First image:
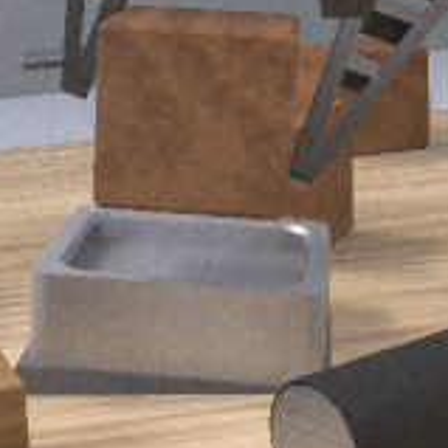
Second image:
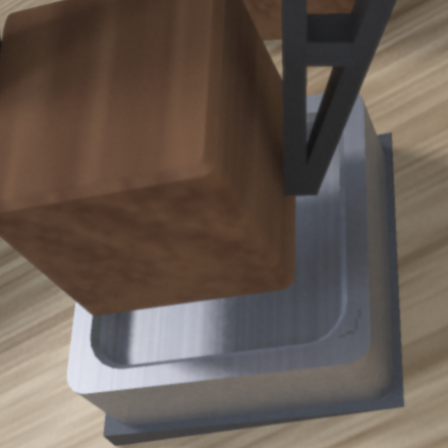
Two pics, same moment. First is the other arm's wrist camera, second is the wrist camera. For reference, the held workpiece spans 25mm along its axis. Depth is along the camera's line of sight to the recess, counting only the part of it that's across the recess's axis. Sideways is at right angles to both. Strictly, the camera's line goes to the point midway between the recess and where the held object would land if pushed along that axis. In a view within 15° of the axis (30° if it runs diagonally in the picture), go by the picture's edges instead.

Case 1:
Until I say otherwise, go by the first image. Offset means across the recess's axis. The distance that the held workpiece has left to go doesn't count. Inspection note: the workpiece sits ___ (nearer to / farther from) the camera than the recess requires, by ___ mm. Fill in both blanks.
Nearer to, 0.7 mm
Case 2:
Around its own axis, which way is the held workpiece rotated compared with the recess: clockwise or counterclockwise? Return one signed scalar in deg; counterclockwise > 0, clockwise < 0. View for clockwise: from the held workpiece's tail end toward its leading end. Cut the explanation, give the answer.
0
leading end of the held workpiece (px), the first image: (195, 194)
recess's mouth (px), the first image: (191, 244)
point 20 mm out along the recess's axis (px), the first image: (198, 104)
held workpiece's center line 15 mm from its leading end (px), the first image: (201, 87)
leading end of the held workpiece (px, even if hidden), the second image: (195, 210)
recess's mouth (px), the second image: (217, 236)
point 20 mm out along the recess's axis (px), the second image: (148, 146)
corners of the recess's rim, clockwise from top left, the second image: (115, 154), (336, 112), (340, 336), (92, 366)
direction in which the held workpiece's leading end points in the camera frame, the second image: [0.31, 0.42, 0.85]
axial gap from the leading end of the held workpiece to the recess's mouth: 7.4 mm
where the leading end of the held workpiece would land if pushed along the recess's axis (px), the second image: (219, 240)
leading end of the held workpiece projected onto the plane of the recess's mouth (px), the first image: (192, 245)
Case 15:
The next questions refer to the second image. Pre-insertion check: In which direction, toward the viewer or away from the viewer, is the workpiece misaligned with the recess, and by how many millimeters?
Toward the viewer, 0.7 mm
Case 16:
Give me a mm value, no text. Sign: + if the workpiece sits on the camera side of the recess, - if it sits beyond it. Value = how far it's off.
0.7
